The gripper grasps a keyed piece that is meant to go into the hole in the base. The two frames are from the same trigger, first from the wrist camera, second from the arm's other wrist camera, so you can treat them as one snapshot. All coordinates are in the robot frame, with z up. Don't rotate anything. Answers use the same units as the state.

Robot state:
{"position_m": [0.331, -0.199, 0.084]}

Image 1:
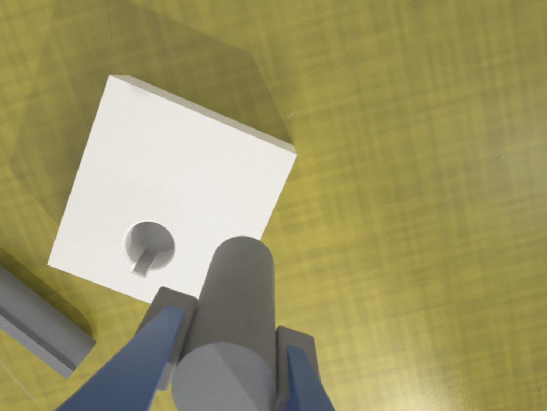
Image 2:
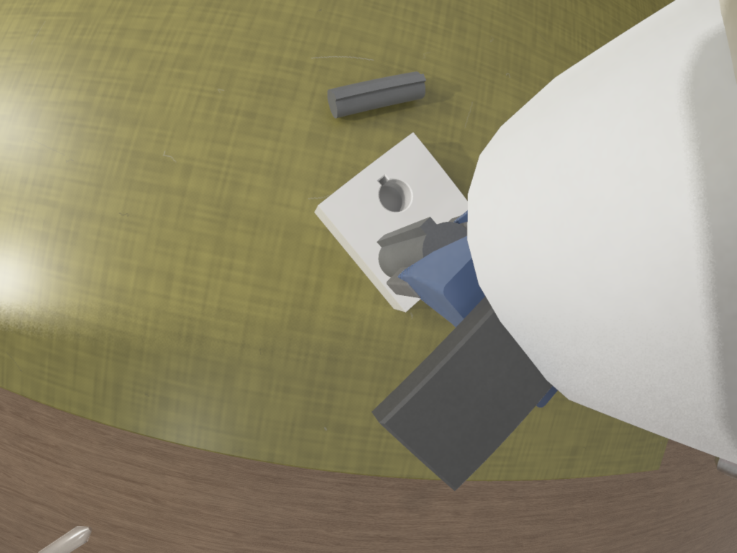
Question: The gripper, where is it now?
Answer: [0.331, -0.199, 0.084]
